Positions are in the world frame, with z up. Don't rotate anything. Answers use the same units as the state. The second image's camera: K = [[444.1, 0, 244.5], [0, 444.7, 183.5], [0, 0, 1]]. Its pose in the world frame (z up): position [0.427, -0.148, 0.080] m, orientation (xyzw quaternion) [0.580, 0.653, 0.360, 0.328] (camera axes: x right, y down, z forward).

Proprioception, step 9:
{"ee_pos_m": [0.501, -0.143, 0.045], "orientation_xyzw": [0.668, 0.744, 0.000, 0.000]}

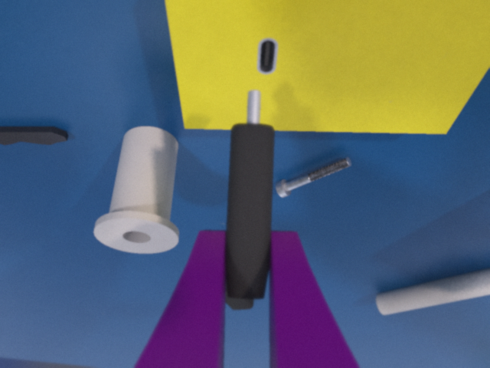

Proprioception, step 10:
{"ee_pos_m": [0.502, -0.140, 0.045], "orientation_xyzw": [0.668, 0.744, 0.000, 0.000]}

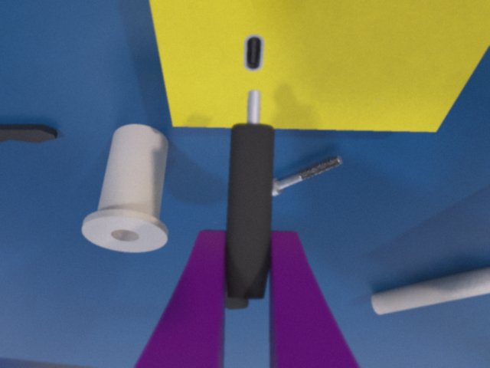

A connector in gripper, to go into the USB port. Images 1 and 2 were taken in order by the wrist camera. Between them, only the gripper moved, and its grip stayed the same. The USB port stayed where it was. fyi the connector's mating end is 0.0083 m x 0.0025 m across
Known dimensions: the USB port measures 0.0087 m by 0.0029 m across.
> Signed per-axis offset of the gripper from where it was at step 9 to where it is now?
[0.001, 0.003, 0.000]
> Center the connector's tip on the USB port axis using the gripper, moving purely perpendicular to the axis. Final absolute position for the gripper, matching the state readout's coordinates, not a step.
[0.502, -0.140, 0.045]
